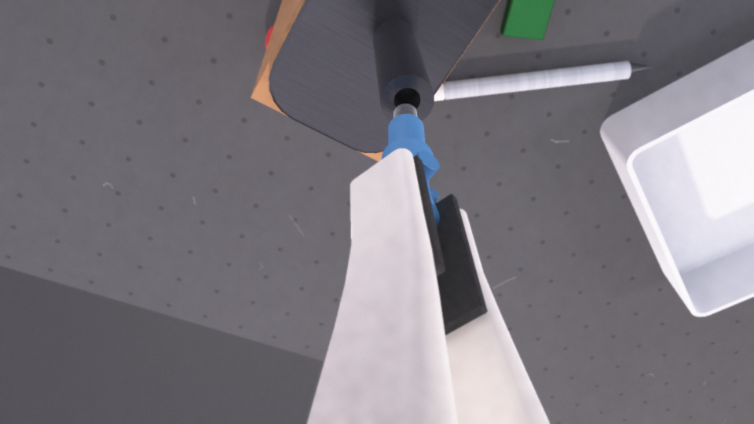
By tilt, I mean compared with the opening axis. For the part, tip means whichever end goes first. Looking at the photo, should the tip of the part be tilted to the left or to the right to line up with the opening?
To the left.

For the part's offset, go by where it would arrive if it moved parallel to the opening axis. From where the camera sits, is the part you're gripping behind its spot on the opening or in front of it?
Behind

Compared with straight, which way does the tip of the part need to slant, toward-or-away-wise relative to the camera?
Away from the camera

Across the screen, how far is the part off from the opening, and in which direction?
1.0 mm to the left

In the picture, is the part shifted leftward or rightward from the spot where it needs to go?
It's shifted leftward.
